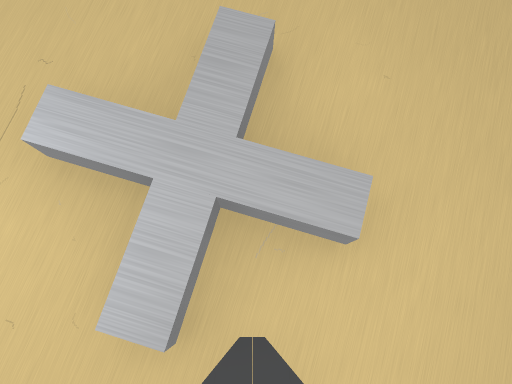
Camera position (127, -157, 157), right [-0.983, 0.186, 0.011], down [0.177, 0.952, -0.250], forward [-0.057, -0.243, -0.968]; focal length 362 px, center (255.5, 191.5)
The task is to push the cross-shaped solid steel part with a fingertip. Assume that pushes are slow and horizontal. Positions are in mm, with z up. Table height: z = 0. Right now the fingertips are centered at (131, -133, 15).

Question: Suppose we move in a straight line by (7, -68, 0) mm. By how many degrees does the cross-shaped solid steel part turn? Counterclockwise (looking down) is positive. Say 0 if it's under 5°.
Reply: 0

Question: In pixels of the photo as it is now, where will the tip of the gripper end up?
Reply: (205, 179)
